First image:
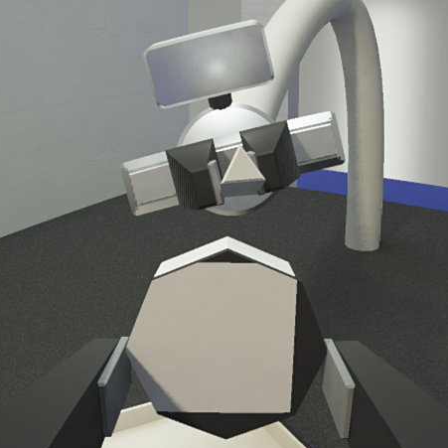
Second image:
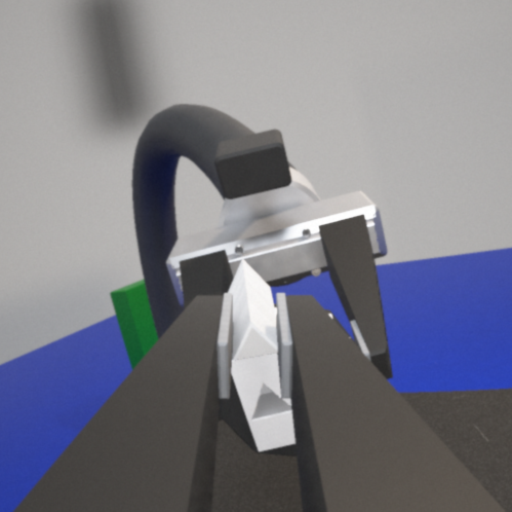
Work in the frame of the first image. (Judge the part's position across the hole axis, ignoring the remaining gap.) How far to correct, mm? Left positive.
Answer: -3.0 mm
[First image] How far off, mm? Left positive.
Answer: 3.0 mm
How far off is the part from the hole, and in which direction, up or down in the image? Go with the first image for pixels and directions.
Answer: 36.5 mm up
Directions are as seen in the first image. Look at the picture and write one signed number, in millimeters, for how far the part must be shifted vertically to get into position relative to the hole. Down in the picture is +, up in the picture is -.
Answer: +36.5 mm
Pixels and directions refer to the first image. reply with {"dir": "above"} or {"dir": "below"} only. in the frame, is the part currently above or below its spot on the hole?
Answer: {"dir": "above"}
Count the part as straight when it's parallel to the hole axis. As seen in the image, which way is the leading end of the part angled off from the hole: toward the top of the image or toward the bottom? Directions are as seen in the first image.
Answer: top
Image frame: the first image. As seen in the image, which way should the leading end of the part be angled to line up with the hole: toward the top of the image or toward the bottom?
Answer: bottom
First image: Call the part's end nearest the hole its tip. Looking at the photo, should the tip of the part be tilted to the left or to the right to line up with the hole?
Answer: To the left.
